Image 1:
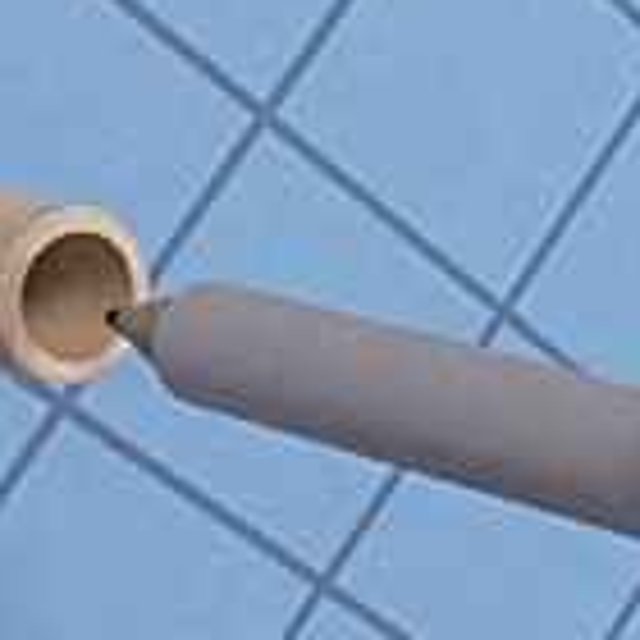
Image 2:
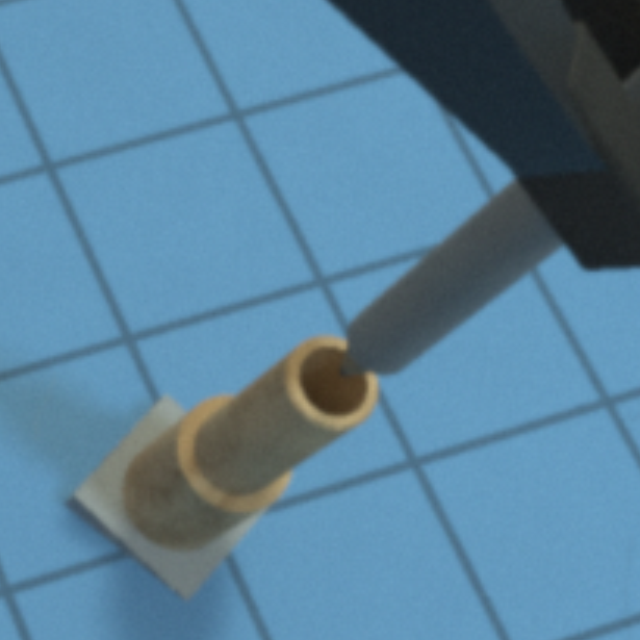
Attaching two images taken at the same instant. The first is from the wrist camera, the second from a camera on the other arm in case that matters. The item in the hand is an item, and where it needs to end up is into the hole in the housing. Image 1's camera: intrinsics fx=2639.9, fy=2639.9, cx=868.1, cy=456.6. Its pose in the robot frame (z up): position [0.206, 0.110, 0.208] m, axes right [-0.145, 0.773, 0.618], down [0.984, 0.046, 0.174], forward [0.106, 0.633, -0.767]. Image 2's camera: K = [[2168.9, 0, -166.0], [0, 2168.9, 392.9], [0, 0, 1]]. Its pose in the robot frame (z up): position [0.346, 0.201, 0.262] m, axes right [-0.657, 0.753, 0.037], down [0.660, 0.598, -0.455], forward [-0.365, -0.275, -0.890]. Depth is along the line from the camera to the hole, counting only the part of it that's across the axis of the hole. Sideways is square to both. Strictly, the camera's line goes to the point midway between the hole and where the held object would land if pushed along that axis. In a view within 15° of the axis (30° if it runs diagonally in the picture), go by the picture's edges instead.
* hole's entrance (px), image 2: (333,381)
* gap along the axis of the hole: 3.7 mm
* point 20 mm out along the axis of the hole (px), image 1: (287,346)
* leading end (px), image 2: (342,372)
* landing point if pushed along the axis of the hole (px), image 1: (73,307)
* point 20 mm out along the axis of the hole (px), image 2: (416,321)
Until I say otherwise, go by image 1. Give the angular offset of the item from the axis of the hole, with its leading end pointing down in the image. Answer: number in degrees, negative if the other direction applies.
-1
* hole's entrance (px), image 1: (78,297)
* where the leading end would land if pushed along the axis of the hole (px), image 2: (328,383)
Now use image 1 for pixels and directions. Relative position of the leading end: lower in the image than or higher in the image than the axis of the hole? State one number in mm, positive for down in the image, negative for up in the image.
0.7
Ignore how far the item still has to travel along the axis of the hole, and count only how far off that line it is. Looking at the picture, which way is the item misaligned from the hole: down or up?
Down
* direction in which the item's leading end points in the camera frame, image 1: [-0.76, -0.19, 0.62]
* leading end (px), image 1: (109,316)
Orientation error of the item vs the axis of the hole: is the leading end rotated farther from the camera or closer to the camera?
farther
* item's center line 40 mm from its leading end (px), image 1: (557,440)
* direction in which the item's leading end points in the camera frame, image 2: [-0.18, 0.32, 0.93]
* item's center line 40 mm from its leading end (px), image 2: (514,232)
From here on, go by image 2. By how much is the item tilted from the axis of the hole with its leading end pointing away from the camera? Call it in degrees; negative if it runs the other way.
1
